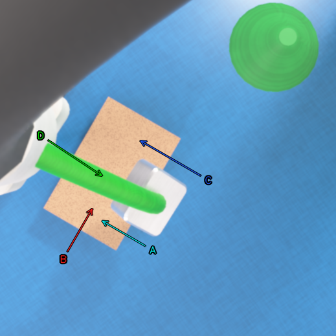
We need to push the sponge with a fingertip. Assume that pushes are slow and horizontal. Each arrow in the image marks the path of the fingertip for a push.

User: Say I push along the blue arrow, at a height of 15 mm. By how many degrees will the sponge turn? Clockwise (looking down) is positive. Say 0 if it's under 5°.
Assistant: -21
